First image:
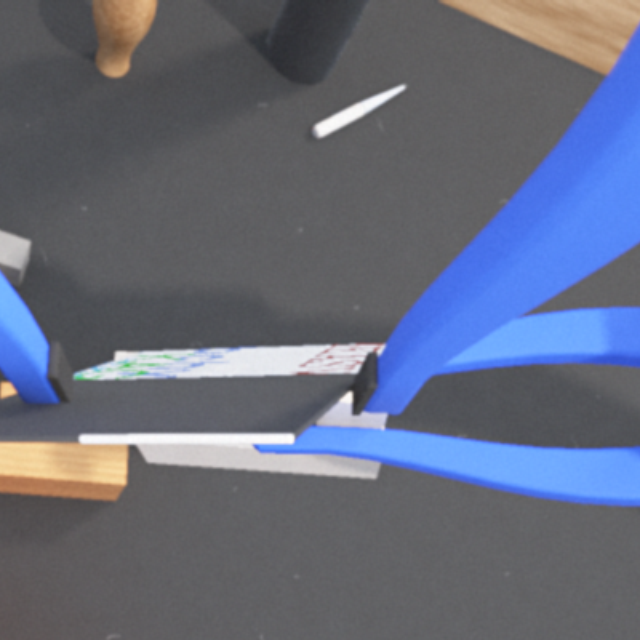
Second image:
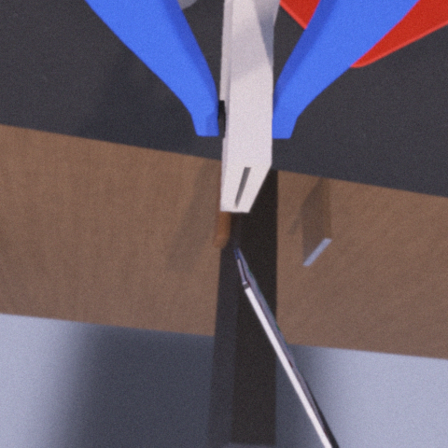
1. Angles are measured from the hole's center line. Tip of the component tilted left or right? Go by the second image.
Left
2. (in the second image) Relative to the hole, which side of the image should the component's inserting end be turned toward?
Right
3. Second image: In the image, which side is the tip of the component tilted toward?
Left
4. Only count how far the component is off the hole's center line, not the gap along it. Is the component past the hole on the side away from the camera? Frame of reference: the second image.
No
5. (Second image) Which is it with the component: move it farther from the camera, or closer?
Move it farther from the camera, 4.4 mm.
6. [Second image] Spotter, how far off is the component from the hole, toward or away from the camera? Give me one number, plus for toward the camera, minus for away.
+4.4 mm
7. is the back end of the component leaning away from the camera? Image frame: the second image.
yes
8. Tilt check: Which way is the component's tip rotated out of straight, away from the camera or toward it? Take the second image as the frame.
The tip is rotated 15° toward the camera.
